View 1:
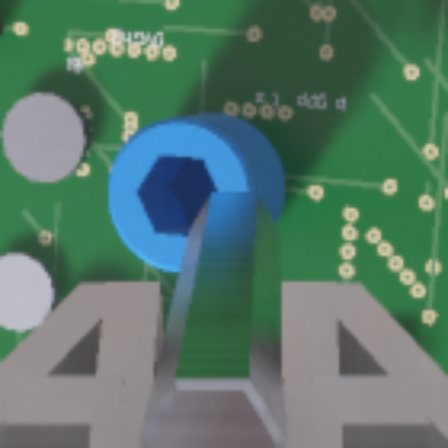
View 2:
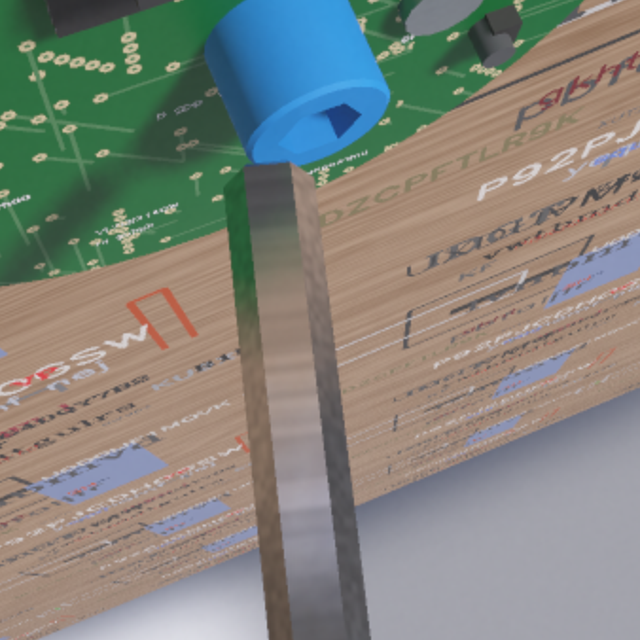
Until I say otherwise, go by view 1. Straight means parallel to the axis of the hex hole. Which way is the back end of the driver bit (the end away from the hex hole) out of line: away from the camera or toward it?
Toward it

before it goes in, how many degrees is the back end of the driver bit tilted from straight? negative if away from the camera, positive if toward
+14.4°

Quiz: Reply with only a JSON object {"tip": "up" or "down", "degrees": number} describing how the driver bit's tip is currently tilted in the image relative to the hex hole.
{"tip": "up", "degrees": 8.0}

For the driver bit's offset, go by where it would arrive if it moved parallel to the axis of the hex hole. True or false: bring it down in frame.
False

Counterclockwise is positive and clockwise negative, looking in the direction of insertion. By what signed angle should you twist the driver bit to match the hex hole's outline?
-3.6°

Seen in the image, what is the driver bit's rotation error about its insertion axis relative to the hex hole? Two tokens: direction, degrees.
anticlockwise 3.6

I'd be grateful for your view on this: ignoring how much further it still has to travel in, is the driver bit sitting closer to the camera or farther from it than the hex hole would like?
closer

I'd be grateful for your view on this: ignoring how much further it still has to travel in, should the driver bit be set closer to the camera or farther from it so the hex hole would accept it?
farther
